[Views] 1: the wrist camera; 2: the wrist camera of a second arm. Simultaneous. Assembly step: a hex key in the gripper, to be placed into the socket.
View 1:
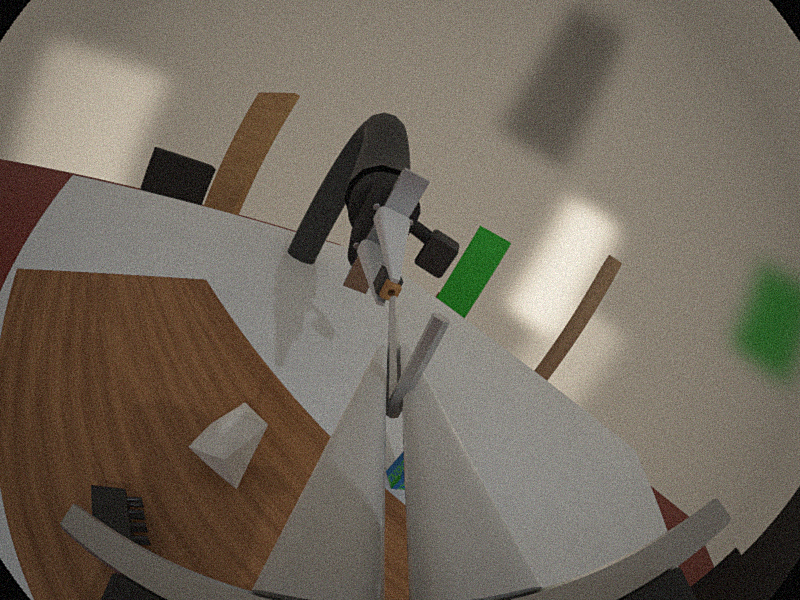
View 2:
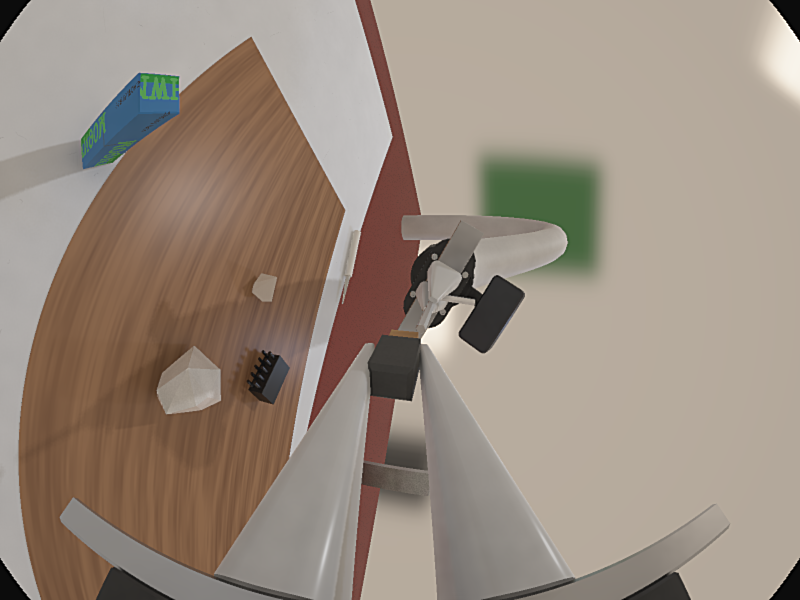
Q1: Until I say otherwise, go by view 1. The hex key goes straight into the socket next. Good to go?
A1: No. Swing the hex key's rear end 7 deg to the right and 7 deg further from the camera, pivoting on its tip. Roll it 4 deg clockwise, as seen from its rear end. Move the hex key 5 mm further from the camera. Then push it straight in.
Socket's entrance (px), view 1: x=391, y=293
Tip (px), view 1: x=393, y=299
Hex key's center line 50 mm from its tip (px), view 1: x=393, y=360
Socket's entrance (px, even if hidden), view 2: x=405, y=341
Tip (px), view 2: x=420, y=328
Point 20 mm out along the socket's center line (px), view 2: x=413, y=316
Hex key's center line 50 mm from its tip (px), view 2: x=431, y=302
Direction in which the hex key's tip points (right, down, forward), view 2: [-0.19, 0.18, -0.97]
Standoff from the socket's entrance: 16 mm
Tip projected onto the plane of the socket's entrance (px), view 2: x=414, y=350
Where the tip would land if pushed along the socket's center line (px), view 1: x=388, y=285

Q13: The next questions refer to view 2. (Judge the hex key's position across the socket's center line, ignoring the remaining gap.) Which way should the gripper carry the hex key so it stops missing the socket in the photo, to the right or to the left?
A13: It should carry it to the left.

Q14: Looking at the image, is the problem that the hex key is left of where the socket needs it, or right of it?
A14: It's right of it.

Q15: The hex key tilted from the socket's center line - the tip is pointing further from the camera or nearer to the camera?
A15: Nearer

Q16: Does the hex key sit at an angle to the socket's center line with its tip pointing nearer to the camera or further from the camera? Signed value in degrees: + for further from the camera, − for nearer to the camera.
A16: -9
